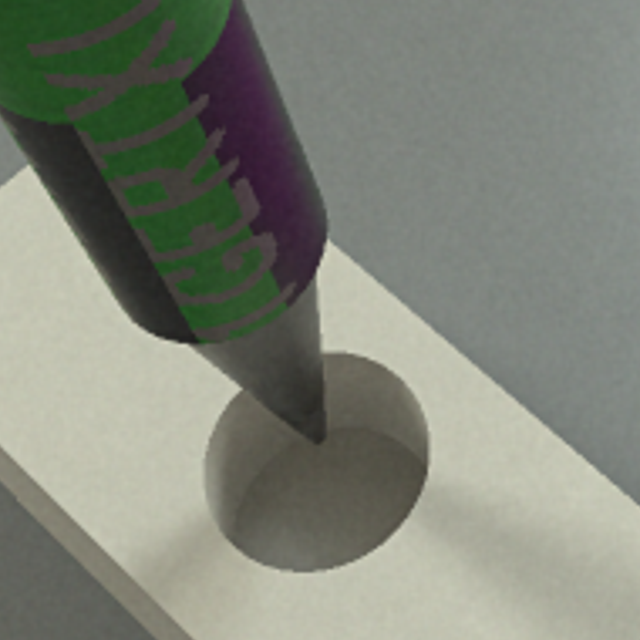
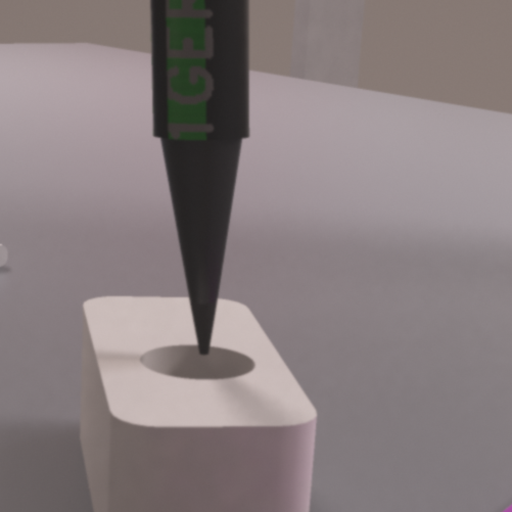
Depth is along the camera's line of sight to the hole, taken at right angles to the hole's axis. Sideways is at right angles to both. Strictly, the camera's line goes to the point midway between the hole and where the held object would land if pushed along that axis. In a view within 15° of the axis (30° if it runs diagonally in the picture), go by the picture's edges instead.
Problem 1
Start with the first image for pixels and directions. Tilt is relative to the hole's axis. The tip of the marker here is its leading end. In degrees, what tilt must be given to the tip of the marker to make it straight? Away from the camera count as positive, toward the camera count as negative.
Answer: +3°
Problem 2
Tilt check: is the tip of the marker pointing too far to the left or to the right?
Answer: right
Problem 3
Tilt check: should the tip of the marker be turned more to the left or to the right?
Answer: left
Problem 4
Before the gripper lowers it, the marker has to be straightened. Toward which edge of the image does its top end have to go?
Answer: Right
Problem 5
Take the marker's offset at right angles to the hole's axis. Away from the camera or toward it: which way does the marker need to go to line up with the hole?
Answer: toward
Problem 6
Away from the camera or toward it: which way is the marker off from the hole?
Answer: away
